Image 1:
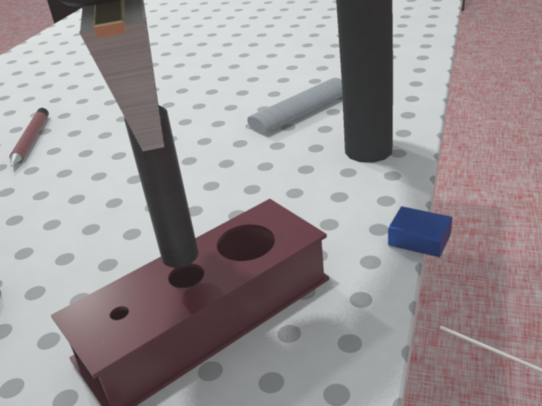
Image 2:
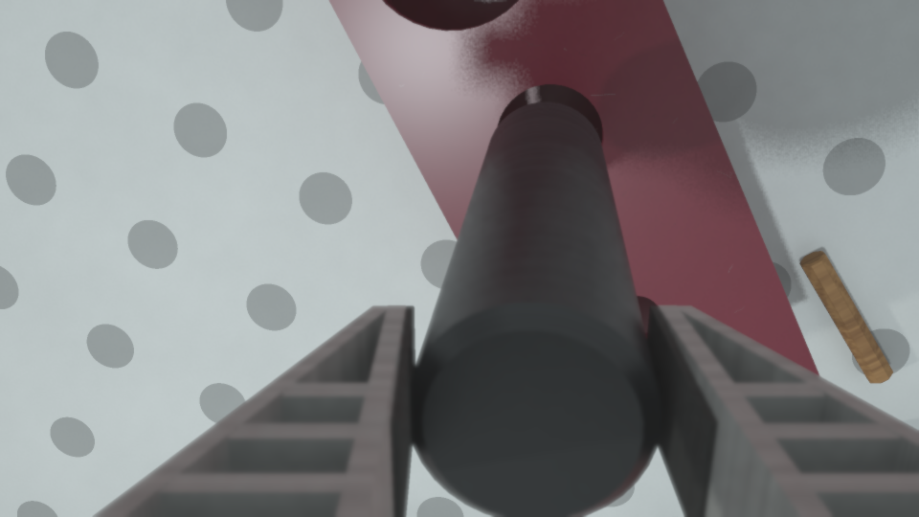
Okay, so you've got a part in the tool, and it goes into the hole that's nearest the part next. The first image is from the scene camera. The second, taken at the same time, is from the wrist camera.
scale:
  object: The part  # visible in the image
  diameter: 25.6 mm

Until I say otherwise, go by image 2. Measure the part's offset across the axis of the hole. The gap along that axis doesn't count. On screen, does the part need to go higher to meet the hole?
Yes
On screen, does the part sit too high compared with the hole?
No
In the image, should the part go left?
No
